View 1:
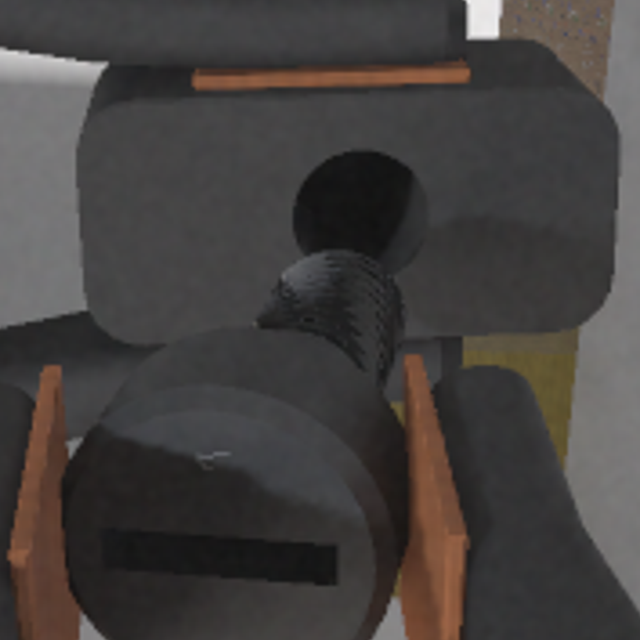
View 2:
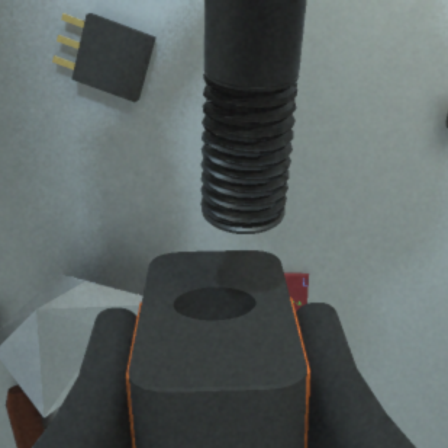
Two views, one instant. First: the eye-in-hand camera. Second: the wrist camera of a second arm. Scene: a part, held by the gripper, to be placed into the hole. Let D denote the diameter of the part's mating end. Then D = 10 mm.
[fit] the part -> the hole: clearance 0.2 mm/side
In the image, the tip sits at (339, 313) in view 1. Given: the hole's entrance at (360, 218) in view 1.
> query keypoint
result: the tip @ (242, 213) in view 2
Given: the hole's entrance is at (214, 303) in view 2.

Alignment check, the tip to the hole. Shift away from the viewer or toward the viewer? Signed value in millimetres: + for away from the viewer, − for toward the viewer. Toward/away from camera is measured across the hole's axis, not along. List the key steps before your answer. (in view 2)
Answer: View 2: tip at (242, 213), hole at (214, 303)
View 1: tip at (339, 313), hole at (360, 218)
Let g be the gap along the axis, d the offset away from view 2's camera, and s the offset to the right in view 2
s ≈ 3.6 mm
In view 2 it looks 10.3 mm out along the axis: 0.92 g + 0.4 d - 0.01 s = 10.3
In view 1 it looks -3.3 mm across the axis (right is positive): 0.96 d - 0.29 s = -3.3
Solving: g = 12.3 mm, d = -2.3 mm
Answer: 2.3
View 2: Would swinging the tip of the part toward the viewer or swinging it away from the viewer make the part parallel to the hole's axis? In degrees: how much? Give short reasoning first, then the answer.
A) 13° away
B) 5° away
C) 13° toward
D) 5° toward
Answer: If it were straight, the part would be seen about 73° from end-on
It's seen about 60° from end-on
Its back end leans 73 - 60 = 13° toward the viewer, so its tip points away from the viewer
Answer: C
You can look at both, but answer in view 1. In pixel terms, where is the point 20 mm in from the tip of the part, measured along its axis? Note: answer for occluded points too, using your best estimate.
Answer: (283, 426)
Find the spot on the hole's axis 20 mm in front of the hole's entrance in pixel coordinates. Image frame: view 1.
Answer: (383, 295)
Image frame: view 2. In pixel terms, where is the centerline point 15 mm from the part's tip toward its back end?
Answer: (250, 84)
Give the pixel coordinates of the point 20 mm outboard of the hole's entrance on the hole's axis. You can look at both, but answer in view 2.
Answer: (209, 140)
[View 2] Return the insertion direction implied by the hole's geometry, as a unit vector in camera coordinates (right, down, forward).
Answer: [0.02, 0.88, 0.48]
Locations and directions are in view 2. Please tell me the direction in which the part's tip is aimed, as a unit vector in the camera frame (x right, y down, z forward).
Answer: [-0.04, 0.74, 0.67]
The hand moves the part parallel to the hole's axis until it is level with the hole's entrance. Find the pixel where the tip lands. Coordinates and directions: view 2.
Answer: (243, 310)
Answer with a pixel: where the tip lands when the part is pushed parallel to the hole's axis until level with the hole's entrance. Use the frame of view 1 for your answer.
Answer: (329, 264)
